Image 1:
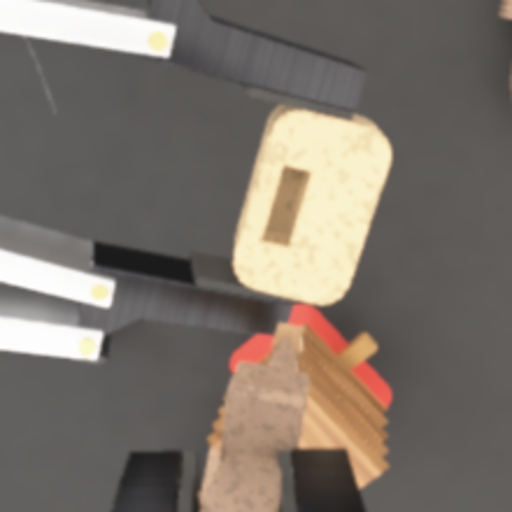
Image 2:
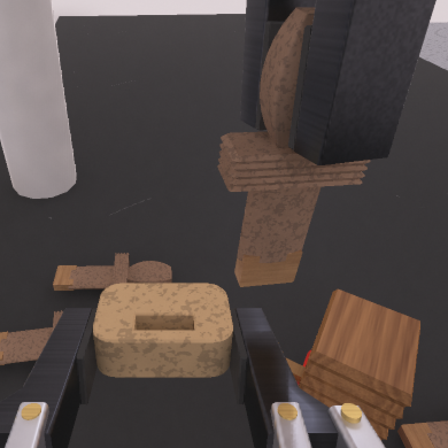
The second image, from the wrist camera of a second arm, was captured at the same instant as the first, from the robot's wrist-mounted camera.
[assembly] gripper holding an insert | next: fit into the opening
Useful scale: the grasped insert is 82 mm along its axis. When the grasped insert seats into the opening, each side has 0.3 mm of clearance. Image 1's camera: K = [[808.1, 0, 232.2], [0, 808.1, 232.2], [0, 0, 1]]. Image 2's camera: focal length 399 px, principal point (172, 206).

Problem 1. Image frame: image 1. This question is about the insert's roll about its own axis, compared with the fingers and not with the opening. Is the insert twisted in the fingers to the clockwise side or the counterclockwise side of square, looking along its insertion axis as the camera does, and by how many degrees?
the clockwise side, 8 degrees
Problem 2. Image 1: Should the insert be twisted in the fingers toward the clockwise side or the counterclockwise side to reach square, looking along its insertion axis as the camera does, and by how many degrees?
the counterclockwise side, 8 degrees
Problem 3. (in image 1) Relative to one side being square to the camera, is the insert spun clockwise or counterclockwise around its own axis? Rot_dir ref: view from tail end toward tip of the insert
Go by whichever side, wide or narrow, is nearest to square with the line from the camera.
Counterclockwise
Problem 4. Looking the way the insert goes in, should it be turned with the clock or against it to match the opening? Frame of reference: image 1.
With it
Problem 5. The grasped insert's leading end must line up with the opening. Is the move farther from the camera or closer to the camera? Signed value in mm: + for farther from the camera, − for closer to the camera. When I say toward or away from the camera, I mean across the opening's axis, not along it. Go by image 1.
-34.1
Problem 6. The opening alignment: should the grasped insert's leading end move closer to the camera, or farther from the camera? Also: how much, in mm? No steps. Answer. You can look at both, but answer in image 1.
34.1 mm closer
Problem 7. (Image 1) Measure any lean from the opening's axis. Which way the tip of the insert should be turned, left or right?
It should be turned to the left.
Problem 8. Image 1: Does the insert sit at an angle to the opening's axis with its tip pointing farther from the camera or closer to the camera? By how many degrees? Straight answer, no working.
2° farther
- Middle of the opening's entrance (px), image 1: (286, 207)
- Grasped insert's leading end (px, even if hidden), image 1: (286, 358)
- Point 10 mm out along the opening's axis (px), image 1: (288, 219)
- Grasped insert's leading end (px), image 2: (263, 278)
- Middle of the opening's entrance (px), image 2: (164, 321)
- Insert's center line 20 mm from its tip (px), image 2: (274, 232)
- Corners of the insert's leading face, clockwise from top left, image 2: (235, 274), (285, 269), (291, 282), (240, 287)
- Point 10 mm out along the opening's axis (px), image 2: (164, 297)
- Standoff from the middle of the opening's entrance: 10.4 mm
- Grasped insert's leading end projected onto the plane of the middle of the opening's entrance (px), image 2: (260, 302)
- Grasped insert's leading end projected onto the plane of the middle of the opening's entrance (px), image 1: (284, 339)
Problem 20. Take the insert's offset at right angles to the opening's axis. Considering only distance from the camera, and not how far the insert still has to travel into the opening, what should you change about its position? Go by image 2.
Move it closer to the camera
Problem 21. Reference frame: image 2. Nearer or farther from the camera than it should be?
farther
